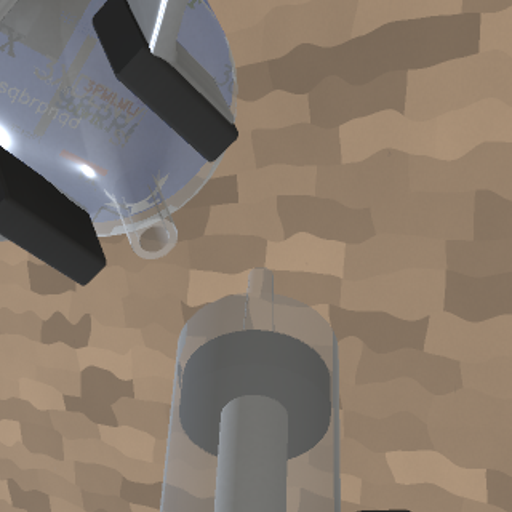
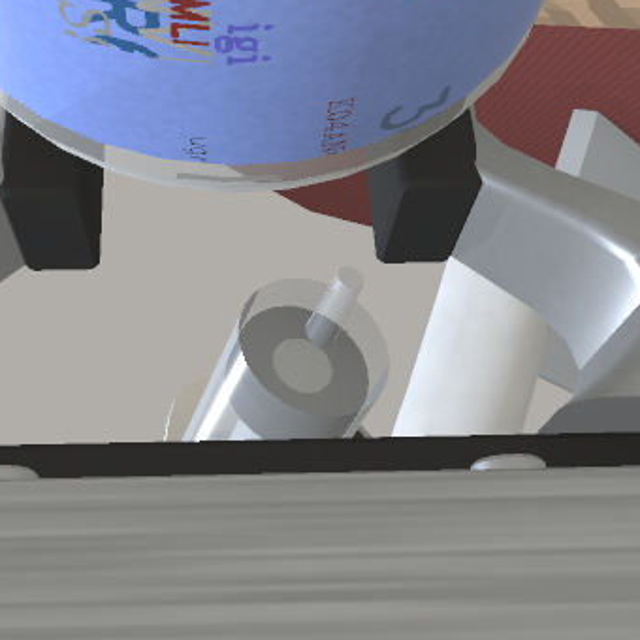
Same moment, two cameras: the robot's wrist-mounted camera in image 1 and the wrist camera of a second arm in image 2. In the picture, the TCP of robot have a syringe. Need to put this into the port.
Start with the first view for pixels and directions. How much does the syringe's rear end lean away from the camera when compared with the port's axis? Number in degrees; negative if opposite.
-6.6
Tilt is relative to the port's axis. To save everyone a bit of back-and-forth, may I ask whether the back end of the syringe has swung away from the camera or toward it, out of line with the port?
Toward
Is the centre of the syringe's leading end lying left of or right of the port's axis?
Right
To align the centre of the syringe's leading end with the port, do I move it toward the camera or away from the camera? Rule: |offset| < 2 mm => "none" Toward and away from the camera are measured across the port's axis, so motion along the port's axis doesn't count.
Away
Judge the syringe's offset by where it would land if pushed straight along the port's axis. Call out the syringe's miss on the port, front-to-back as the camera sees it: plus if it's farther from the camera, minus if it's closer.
-11.2 mm
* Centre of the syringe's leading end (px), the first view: (261, 276)
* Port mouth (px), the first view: (154, 239)
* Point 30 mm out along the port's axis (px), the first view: (200, 359)
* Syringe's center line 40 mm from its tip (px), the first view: (250, 491)
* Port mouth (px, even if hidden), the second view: (228, 132)
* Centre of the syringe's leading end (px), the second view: (351, 277)
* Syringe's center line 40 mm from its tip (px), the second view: (267, 428)
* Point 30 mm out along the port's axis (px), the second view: (225, 244)
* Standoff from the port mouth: 30.0 mm
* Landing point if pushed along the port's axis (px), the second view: (378, 169)
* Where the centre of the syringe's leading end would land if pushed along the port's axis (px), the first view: (205, 155)
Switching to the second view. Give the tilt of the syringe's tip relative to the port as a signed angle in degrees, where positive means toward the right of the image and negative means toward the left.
+12.2°
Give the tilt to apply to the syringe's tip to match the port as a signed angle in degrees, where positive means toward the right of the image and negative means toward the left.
-12.2°
